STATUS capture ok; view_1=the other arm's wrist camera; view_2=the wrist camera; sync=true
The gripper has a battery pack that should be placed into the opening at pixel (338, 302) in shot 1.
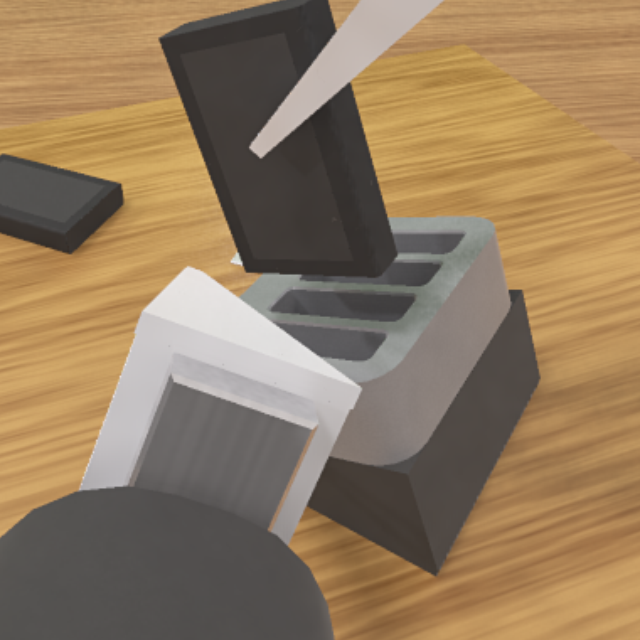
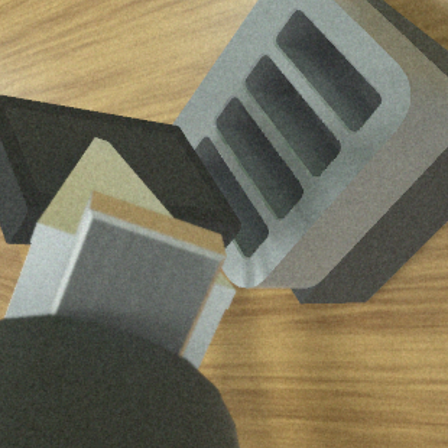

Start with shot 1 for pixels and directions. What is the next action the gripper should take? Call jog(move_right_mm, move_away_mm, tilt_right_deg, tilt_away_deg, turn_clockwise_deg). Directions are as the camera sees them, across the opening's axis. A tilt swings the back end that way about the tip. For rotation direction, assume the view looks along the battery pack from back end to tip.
jog(2.2, 12.4, 0, 0, 1)

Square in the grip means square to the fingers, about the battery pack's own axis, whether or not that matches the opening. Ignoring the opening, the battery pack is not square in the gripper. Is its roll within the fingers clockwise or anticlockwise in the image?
Clockwise
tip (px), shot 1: (317, 263)
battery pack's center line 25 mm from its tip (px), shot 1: (291, 183)
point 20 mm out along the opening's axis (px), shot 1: (320, 246)
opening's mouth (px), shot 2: (254, 154)
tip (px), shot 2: (198, 185)
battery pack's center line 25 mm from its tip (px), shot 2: (134, 178)
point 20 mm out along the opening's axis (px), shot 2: (210, 147)
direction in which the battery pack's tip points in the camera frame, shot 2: [0.79, 0.14, 0.60]
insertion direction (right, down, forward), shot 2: [0.79, 0.14, 0.60]
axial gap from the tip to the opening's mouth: 21.0 mm
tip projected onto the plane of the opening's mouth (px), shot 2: (245, 191)
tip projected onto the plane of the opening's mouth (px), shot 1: (337, 325)
